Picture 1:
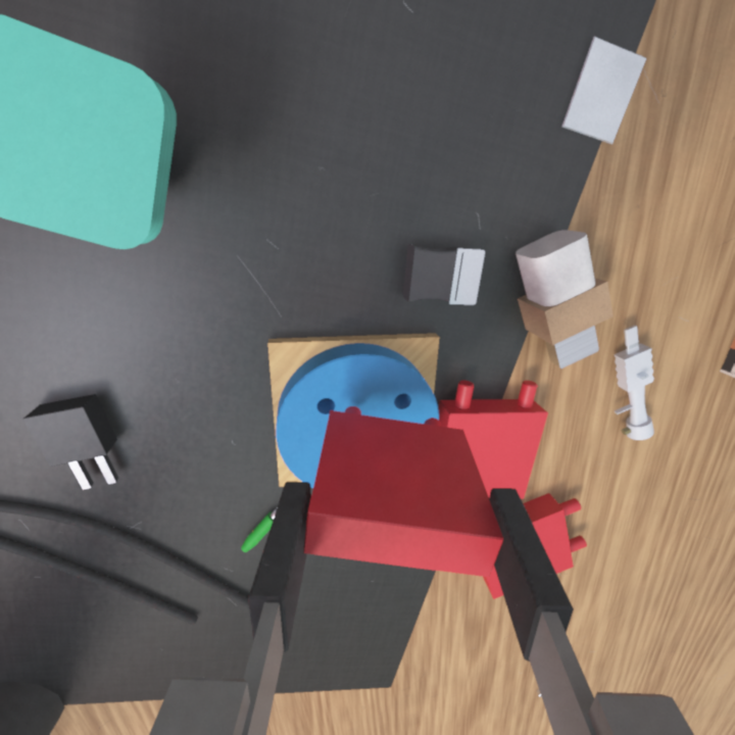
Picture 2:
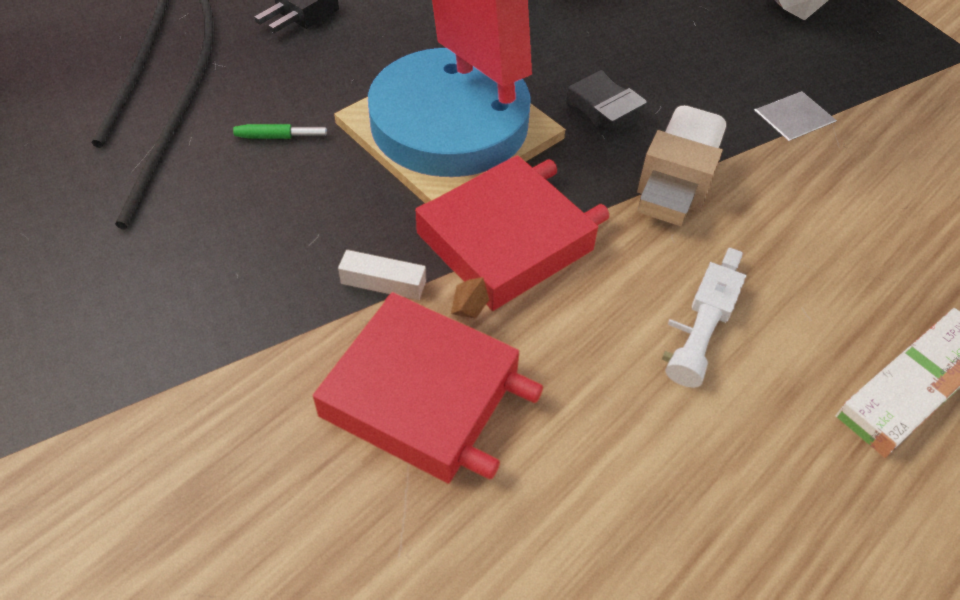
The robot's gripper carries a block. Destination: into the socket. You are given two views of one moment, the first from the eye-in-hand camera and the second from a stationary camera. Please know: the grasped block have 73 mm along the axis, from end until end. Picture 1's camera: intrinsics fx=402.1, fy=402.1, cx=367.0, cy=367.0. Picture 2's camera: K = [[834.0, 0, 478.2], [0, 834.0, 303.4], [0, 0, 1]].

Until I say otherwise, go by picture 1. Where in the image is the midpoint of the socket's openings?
(365, 403)
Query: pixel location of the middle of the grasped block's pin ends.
(392, 418)
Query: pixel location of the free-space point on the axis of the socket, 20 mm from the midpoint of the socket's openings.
(372, 426)
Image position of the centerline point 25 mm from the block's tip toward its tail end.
(394, 450)
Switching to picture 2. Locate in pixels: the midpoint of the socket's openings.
(475, 86)
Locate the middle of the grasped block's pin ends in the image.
(485, 84)
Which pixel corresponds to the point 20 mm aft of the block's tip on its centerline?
(481, 46)
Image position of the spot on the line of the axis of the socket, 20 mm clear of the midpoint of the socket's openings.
(476, 52)
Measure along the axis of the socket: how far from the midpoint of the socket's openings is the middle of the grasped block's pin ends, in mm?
10 mm
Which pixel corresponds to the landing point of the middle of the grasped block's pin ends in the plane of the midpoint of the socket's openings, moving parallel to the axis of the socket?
(485, 100)
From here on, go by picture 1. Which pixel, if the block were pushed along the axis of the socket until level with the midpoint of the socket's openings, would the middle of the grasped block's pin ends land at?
(388, 408)
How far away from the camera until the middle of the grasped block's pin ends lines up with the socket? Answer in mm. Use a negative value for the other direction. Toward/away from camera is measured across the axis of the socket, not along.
-7
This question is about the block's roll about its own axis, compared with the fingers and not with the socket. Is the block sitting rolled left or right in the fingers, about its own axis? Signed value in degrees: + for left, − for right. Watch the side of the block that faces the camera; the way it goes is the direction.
-8
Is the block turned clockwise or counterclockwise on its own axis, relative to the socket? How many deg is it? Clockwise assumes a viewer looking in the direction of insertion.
8° clockwise
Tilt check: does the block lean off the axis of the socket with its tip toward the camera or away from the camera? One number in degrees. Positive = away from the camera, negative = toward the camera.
+4
